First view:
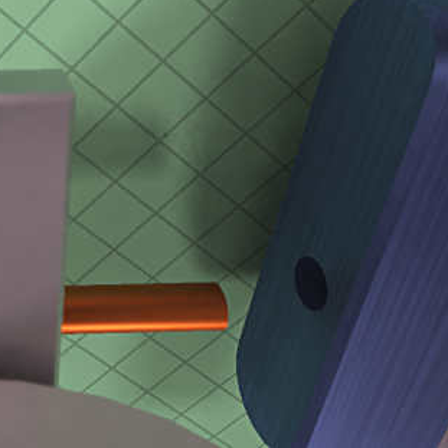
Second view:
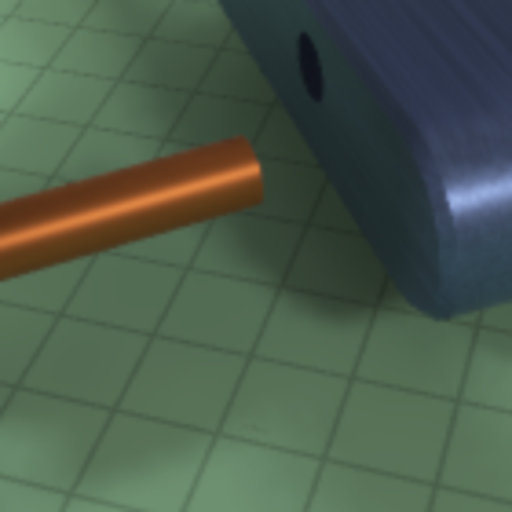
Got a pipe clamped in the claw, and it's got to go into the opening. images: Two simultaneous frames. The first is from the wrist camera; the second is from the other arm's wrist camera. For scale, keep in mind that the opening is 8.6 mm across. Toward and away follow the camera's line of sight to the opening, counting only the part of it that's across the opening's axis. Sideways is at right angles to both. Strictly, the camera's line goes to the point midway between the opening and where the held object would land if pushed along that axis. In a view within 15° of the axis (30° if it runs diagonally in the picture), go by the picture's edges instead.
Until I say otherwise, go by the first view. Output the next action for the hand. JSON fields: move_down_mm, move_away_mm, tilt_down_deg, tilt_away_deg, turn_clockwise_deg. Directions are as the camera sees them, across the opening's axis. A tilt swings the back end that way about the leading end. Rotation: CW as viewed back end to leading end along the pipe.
{"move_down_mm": -4.2, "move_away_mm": -10.2, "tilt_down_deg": -3, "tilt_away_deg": -3, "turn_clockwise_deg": 0}
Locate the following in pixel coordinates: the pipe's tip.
x=217, y=305
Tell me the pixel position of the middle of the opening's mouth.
x=310, y=283
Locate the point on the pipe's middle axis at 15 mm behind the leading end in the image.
x=133, y=307
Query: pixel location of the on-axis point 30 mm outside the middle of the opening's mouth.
x=131, y=276
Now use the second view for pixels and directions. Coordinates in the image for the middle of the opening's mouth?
x=310, y=67
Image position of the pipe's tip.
x=248, y=170
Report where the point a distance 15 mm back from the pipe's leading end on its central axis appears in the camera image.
x=122, y=206
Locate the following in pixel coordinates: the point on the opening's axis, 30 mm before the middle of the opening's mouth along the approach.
x=61, y=122
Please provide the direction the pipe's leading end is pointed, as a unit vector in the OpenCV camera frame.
[0.93, -0.23, 0.30]
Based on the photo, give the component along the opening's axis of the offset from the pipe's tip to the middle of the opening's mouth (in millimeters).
11.2
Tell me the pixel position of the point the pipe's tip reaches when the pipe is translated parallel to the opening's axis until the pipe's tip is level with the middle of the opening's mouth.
x=341, y=148
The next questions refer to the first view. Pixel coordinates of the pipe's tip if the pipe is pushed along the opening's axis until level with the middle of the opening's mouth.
x=279, y=307
